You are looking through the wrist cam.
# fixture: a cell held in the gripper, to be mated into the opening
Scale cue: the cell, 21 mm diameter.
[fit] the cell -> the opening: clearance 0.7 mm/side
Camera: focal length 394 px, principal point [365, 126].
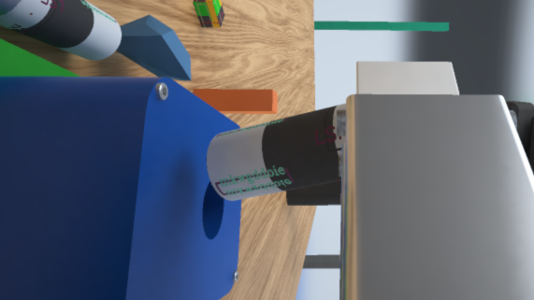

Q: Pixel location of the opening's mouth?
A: [213, 208]
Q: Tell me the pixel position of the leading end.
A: [228, 166]
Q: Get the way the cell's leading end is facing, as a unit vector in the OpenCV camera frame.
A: [-0.94, 0.21, 0.26]
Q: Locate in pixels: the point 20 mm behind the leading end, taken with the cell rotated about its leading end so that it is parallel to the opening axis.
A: [294, 166]
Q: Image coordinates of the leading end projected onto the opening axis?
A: [249, 207]
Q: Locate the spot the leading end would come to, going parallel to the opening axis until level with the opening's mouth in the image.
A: [185, 166]
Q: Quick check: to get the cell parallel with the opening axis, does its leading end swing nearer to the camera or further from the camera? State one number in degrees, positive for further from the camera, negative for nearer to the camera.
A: -19
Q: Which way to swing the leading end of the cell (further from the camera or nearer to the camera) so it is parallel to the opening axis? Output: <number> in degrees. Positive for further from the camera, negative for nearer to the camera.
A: -19
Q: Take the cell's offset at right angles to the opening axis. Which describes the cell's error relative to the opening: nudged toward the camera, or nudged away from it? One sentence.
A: It's nudged toward the camera.
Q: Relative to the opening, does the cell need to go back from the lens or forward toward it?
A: Back from the lens, 27.2 mm.
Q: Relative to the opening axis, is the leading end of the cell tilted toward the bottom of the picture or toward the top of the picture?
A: Down
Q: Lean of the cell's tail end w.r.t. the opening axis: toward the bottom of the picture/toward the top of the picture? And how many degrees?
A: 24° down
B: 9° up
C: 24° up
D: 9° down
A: B
